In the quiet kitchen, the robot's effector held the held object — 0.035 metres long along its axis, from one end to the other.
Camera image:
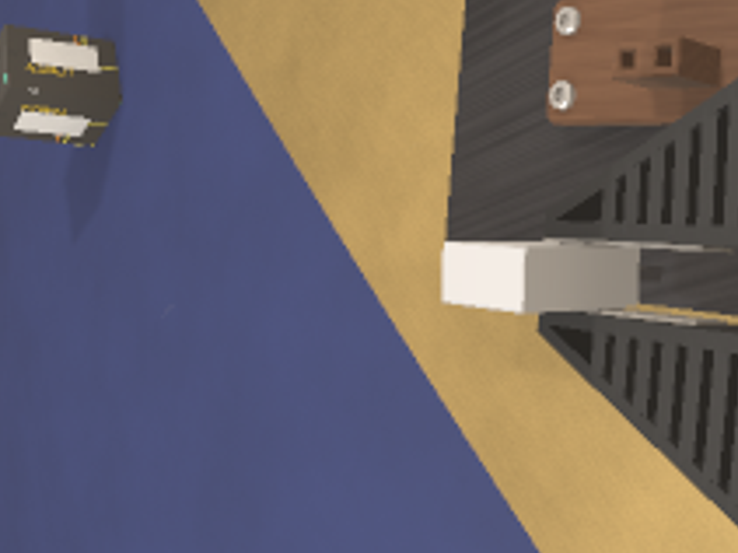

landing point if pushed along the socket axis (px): (645, 272)
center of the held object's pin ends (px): (636, 271)
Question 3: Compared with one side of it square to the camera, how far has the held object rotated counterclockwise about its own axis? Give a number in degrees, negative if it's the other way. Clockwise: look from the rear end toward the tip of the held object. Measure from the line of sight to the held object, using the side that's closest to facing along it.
-4.9
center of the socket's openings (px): (644, 57)
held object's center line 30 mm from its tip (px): (504, 275)
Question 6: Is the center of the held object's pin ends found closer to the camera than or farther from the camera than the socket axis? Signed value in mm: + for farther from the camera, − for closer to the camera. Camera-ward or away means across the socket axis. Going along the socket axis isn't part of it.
-8.1
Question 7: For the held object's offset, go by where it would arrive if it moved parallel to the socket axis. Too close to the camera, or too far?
Too close.
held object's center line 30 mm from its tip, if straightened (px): (505, 265)
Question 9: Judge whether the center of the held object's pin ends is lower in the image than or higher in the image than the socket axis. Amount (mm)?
lower, 35.4 mm
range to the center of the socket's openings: 17.7 cm
